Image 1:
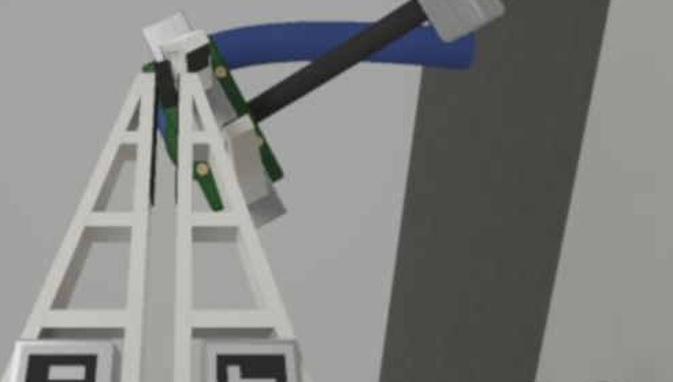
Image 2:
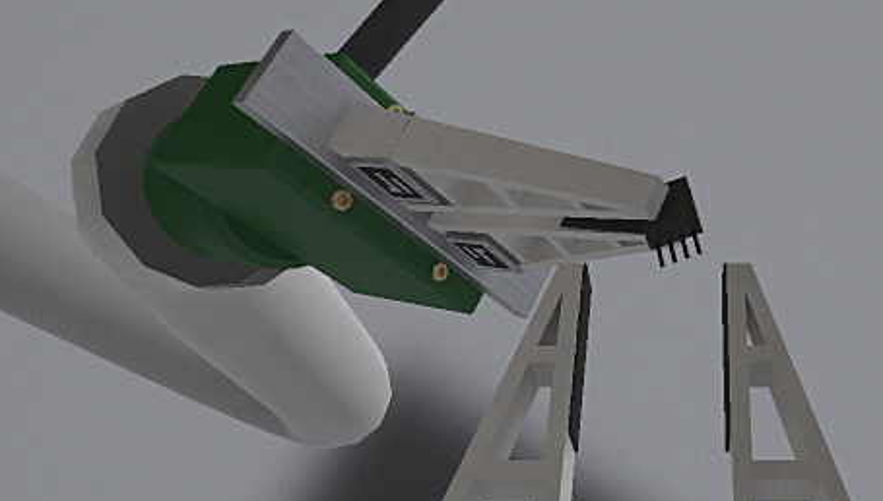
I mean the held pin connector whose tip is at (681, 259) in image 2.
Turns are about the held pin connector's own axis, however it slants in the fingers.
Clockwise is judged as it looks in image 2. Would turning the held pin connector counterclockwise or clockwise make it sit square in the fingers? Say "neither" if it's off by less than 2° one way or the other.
counterclockwise
